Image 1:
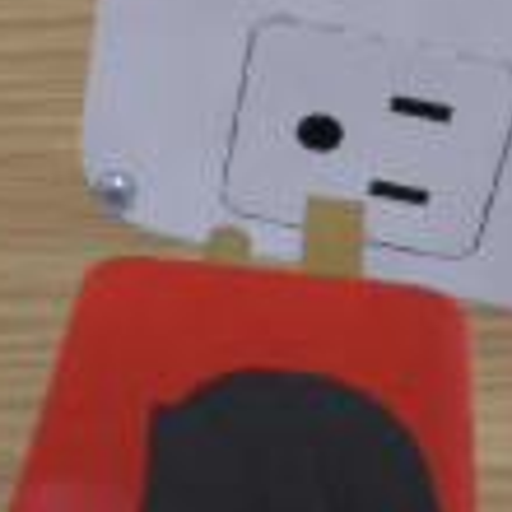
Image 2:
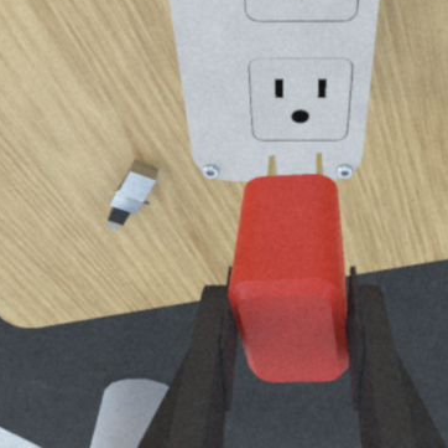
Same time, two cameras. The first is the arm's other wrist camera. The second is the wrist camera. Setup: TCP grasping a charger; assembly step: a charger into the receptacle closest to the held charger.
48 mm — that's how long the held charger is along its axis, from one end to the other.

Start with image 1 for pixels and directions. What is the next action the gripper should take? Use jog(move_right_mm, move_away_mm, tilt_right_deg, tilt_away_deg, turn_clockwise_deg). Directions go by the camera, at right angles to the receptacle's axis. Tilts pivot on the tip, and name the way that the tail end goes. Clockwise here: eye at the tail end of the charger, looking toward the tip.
jog(7.9, 1.3, -1, 2, 6)

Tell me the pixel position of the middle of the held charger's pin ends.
[283, 245]

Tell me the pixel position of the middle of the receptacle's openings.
[367, 143]

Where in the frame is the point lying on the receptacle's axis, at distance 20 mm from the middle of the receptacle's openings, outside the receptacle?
[356, 252]

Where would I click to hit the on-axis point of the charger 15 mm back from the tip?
[271, 341]

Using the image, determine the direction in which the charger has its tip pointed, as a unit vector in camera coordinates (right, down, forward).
[0.10, -0.44, 0.89]

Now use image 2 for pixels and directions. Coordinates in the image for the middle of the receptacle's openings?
[300, 101]

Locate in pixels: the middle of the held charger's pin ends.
[298, 175]

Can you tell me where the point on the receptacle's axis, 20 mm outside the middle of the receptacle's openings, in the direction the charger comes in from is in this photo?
[301, 148]

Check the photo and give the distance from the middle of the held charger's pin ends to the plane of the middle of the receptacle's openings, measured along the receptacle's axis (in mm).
22.1 mm

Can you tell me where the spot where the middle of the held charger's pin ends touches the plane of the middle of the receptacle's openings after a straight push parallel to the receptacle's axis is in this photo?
[297, 121]

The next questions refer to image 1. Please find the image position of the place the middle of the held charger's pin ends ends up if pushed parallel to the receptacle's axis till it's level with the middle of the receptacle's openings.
[304, 125]

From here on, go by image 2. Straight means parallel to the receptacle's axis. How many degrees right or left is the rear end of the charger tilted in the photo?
2° left.

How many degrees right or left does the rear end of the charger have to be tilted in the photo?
2° right.

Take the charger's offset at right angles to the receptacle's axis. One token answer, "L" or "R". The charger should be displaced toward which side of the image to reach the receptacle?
R

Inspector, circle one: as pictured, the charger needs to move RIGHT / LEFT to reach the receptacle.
Right

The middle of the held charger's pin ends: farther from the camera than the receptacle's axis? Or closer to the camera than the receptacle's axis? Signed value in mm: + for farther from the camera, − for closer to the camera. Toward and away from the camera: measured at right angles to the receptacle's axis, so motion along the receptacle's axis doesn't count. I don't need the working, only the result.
7.9

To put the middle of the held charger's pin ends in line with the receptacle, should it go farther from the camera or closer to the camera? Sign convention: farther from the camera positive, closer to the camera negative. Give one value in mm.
-7.9
